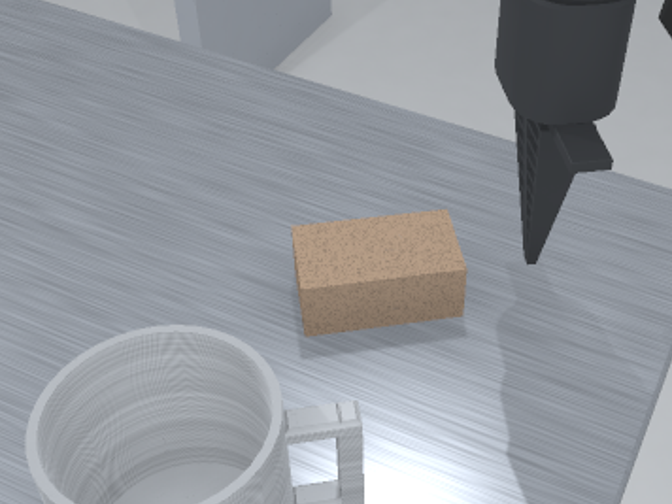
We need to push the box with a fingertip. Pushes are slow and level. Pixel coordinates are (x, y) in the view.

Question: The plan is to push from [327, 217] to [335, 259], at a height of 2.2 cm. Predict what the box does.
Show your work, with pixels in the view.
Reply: In the view, it goes mostly down.
The center of mass is at [377, 271]. Projected to the push's height, it's at [377, 264].
The push's line passes left of the center of mass.
Pushing down, left of the center of mass, turns it counterclockwise.
Answer: It slides, and turns counterclockwise by about 20° (seen from above).
